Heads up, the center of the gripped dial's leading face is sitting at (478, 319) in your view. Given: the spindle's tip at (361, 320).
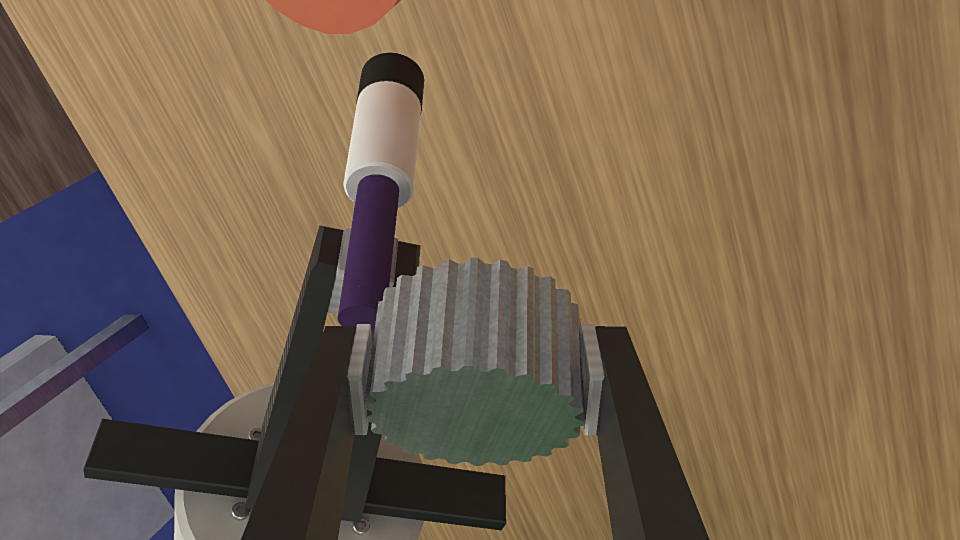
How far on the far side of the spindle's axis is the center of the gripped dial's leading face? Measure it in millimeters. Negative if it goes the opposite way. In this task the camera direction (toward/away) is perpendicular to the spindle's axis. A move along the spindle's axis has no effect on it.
-10

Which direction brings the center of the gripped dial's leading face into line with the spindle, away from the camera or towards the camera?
away

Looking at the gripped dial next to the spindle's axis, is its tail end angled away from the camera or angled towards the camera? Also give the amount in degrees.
3 degrees away

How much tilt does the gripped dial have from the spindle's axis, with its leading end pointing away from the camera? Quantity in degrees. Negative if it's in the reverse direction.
-3

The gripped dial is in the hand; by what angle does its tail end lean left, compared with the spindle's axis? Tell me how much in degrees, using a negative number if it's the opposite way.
1

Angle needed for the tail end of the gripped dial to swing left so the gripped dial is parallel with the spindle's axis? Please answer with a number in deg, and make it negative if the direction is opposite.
-1

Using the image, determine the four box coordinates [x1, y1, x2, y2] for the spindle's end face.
[337, 305, 385, 333]

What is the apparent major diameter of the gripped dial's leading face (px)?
187

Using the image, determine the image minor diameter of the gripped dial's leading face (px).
103

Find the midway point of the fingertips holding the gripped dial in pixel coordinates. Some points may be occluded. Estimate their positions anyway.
(475, 351)

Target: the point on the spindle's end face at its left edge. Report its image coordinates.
(337, 318)

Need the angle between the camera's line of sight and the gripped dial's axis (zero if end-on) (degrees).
57

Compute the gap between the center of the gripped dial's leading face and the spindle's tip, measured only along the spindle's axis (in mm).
5

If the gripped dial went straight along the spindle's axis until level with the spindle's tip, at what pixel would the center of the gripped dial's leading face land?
(479, 294)

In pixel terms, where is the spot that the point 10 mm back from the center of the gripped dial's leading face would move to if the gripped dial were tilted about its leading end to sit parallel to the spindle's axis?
(478, 368)
